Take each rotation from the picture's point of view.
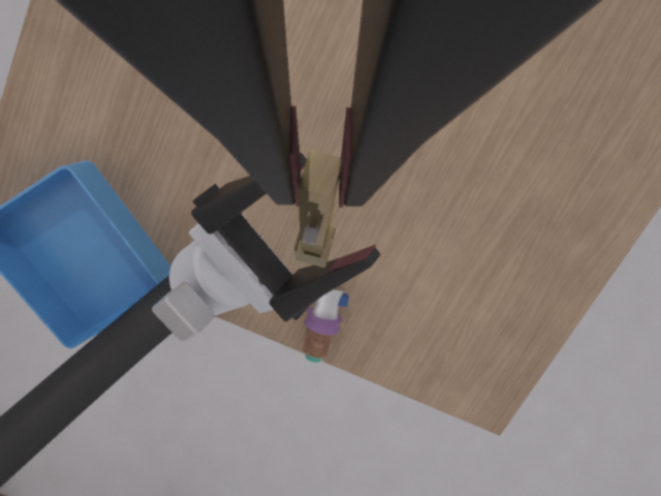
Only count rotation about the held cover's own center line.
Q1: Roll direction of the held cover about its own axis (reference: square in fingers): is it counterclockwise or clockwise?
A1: clockwise
